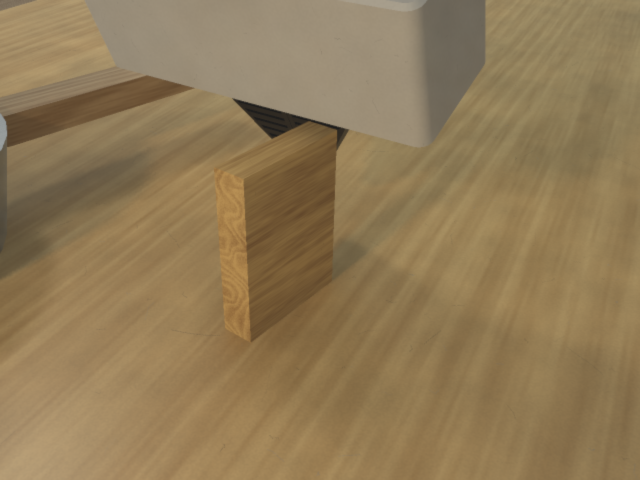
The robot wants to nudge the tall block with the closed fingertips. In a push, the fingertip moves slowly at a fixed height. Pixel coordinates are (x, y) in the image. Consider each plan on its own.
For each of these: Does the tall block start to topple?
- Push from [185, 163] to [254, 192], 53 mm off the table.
Yes
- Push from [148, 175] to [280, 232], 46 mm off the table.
Yes
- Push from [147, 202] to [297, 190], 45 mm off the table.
Yes
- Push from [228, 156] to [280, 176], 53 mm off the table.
Yes
